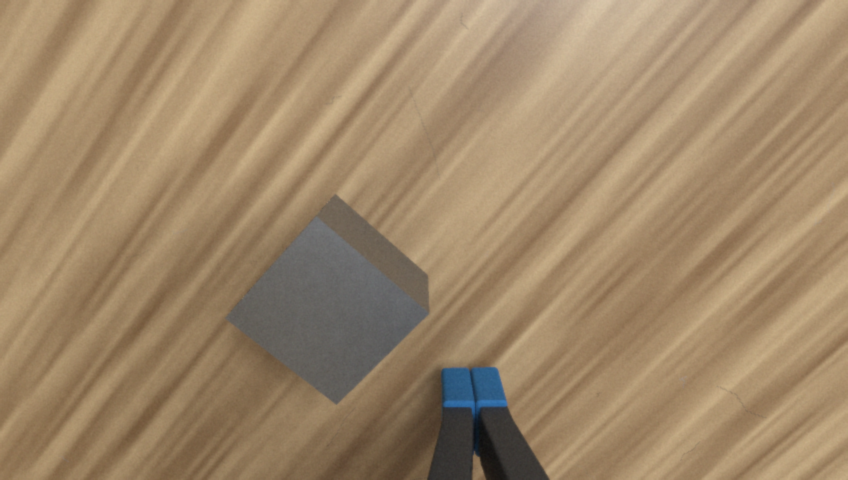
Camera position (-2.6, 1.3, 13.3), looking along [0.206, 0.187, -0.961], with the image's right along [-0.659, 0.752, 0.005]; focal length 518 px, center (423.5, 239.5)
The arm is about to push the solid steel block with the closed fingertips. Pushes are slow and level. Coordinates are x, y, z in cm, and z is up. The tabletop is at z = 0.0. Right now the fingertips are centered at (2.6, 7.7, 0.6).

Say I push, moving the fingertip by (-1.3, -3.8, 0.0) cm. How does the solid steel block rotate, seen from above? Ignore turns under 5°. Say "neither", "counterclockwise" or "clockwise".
counterclockwise

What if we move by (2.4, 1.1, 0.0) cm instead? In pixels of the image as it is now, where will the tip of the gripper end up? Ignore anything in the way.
(442, 469)
